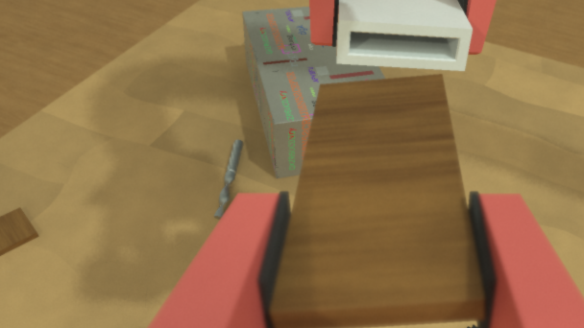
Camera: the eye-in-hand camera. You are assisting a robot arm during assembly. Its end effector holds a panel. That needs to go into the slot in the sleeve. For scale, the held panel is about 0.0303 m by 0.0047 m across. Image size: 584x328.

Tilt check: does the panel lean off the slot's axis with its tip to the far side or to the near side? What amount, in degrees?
1 degree to the far side
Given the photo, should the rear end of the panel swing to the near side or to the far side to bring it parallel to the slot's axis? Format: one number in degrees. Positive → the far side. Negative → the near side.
1
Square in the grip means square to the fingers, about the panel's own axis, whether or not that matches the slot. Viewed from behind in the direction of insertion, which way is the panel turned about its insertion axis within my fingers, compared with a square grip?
Anticlockwise
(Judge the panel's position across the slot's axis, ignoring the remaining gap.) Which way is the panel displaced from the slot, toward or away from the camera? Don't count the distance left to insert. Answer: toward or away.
toward
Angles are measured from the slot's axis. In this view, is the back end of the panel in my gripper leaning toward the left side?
Yes
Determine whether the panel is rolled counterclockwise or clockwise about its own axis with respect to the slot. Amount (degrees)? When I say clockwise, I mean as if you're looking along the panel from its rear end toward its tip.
11 degrees counterclockwise
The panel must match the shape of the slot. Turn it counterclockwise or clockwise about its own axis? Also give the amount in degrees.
11 degrees clockwise
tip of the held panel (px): (381,86)
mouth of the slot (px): (404,46)
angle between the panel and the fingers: 0 degrees
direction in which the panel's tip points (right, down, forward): [0.00, -0.52, 0.86]
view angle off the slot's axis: 25 degrees
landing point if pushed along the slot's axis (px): (375,38)
